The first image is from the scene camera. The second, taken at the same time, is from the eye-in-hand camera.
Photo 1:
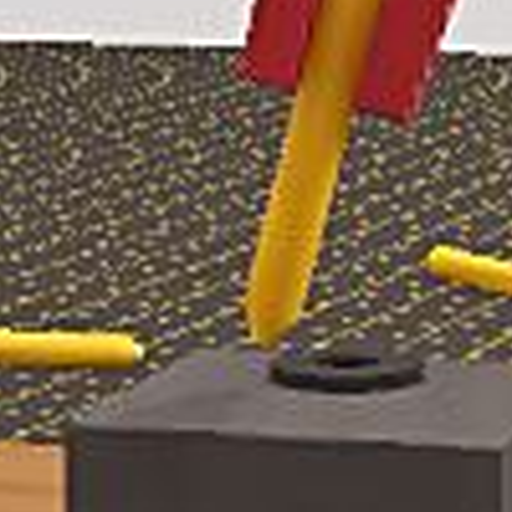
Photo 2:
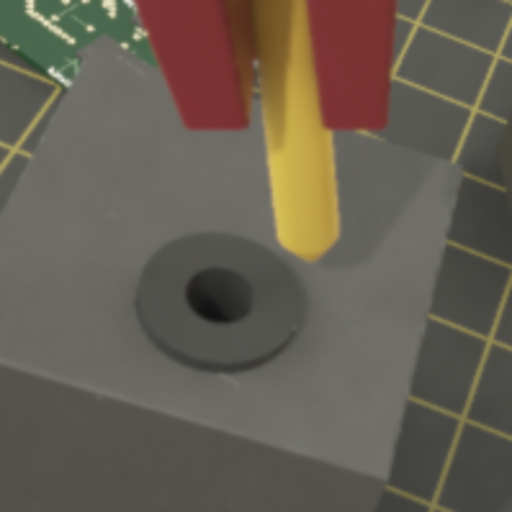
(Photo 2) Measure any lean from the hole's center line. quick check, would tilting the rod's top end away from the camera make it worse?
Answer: yes

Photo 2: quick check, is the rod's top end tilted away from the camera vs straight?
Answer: yes

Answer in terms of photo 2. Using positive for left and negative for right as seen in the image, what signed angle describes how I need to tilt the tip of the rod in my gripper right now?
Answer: 15°

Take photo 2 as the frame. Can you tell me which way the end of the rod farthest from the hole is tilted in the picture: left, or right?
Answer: Left

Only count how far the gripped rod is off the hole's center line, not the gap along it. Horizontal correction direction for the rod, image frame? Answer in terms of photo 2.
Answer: left

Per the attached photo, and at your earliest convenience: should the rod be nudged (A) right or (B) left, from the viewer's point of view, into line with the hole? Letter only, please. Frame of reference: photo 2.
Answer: B

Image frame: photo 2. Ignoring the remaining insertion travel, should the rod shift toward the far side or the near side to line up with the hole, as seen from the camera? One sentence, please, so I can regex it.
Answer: It should shift toward the near side.

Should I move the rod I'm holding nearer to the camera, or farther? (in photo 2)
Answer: I should move it nearer.
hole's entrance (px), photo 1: (346, 361)
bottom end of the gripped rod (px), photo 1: (262, 343)
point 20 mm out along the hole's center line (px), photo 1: (346, 198)
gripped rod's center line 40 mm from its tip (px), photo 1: (346, 23)
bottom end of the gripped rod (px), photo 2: (311, 256)
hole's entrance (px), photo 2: (220, 295)
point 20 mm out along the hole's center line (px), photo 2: (247, 183)
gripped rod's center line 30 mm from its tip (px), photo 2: (290, 57)
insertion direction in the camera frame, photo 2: [-0.26, 0.62, 0.74]
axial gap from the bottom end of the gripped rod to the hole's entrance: 3.2 mm
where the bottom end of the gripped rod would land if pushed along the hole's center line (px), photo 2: (306, 272)
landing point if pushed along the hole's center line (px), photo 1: (262, 368)

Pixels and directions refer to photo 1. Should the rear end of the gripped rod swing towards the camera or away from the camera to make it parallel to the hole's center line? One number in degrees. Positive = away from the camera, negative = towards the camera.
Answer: 5

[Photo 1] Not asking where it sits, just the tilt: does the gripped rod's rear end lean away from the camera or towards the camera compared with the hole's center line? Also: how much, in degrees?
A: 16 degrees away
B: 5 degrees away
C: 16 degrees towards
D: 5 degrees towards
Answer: D

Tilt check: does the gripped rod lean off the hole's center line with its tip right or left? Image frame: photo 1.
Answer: left

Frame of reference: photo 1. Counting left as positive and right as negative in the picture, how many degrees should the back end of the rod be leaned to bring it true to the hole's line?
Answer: 14°
